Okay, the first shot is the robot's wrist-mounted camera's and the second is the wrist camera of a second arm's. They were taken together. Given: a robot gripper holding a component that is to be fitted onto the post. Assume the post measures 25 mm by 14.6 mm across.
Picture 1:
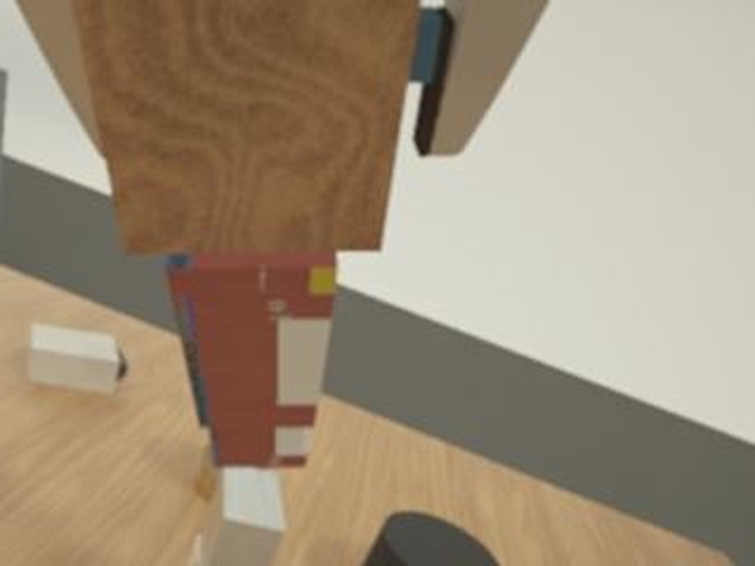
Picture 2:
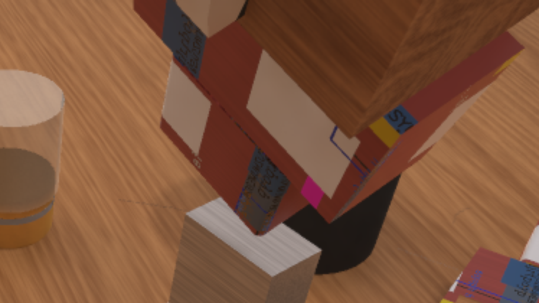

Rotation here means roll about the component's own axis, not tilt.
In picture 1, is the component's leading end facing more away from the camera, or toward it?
away

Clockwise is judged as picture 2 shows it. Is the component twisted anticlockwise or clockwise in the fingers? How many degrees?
0.0°
